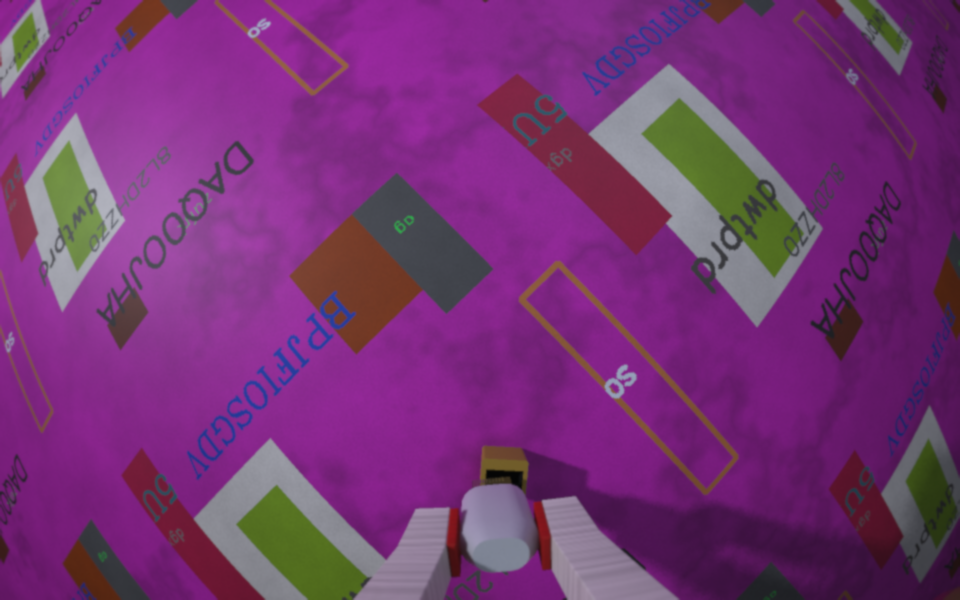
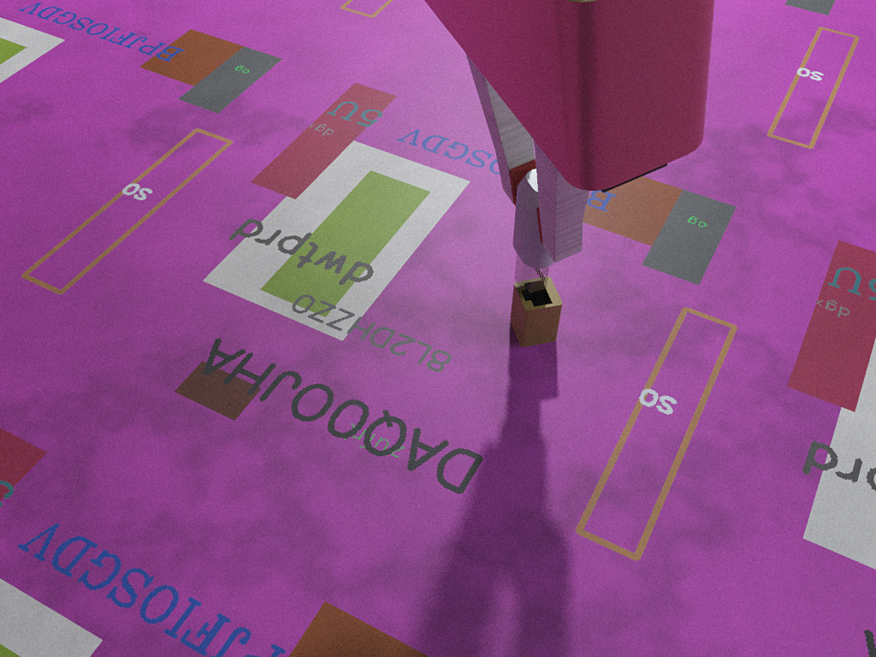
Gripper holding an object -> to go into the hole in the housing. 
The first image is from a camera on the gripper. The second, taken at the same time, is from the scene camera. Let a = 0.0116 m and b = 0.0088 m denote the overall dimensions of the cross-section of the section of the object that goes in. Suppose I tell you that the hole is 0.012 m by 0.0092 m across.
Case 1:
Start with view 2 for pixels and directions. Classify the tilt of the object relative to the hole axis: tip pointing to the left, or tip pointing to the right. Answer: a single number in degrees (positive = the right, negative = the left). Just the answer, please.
1

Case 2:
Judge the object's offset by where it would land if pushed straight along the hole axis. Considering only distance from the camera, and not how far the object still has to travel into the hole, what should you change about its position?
Move it closer to the camera

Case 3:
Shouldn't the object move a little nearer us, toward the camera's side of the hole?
Yes

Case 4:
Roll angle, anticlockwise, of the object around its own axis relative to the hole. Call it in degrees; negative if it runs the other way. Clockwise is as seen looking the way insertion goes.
8

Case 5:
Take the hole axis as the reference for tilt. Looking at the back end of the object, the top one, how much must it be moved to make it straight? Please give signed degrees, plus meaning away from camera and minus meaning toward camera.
+2°

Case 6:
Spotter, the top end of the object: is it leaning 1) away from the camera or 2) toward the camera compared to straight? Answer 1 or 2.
2

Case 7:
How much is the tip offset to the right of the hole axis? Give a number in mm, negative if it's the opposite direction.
-3

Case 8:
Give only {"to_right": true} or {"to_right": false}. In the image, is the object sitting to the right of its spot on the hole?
{"to_right": false}

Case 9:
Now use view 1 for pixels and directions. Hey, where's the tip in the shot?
(491, 487)

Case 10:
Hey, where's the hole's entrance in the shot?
(504, 480)

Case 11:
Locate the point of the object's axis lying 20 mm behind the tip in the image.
(495, 511)

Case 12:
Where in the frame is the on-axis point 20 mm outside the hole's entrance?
(507, 500)

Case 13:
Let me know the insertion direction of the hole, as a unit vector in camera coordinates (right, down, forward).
[0.00, 0.12, 0.99]

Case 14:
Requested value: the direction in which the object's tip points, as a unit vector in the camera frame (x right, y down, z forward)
[-0.02, 0.09, 1.00]

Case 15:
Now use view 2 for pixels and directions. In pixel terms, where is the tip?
(531, 280)

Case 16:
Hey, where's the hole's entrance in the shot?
(538, 293)

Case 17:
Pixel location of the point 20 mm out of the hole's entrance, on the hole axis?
(543, 253)

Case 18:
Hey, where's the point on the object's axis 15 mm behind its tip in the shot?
(534, 250)

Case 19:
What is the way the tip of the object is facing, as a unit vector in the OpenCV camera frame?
[0.00, 0.64, 0.77]

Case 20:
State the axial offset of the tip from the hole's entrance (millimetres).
3

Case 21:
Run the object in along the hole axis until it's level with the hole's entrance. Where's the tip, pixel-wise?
(530, 286)

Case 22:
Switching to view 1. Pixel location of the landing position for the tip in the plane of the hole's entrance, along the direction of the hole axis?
(491, 484)

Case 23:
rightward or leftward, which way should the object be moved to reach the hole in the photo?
rightward

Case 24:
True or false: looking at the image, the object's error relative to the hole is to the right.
False
